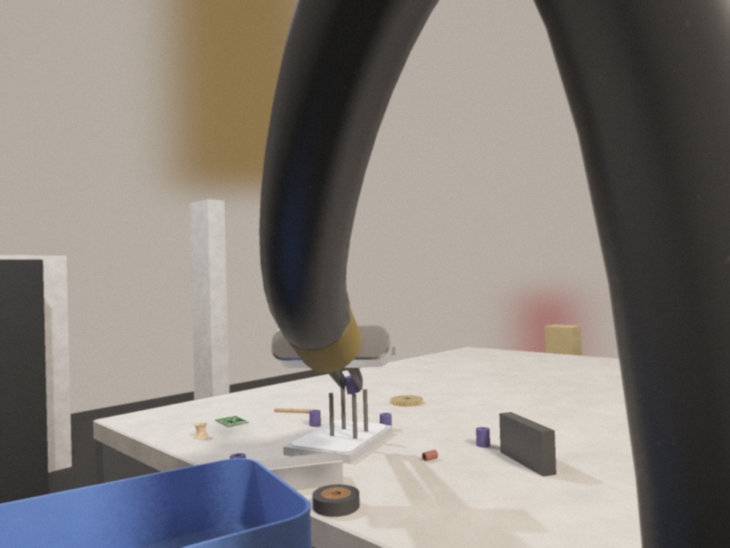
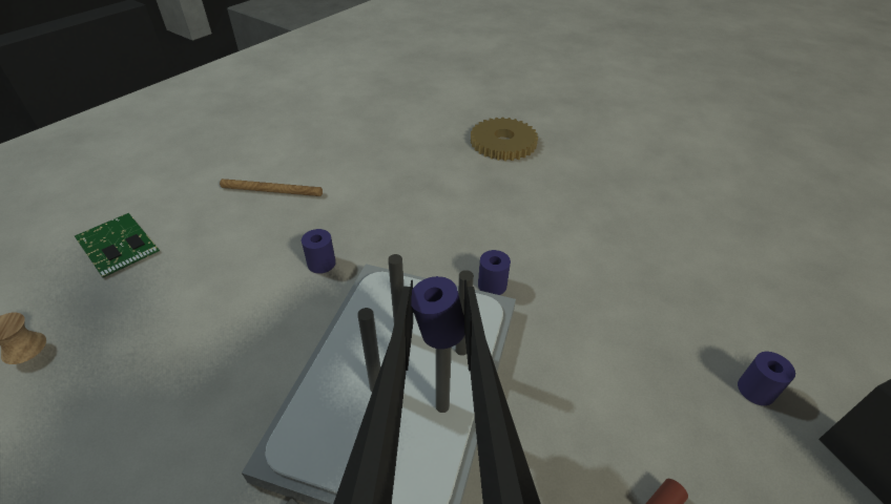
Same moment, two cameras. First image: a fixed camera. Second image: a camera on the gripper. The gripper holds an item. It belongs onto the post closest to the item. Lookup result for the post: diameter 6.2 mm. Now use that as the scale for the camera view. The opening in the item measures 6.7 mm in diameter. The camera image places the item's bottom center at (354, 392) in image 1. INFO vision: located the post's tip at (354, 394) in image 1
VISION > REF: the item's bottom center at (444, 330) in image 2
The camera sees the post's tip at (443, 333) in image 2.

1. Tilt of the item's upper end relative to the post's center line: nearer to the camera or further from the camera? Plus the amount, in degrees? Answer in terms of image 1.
Further, 1.4 deg
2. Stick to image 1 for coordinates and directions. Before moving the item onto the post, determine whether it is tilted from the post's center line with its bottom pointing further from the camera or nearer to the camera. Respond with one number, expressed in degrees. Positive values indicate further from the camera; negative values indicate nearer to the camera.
-1.4
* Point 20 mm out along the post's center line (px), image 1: (353, 378)
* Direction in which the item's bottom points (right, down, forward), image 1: [0.22, 0.98, -0.03]
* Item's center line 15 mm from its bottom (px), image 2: (436, 305)
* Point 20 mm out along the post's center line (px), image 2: (444, 299)
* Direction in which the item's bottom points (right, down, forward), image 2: [0.18, 0.71, 0.69]
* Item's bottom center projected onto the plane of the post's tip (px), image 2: (444, 334)
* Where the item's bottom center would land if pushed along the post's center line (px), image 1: (354, 394)
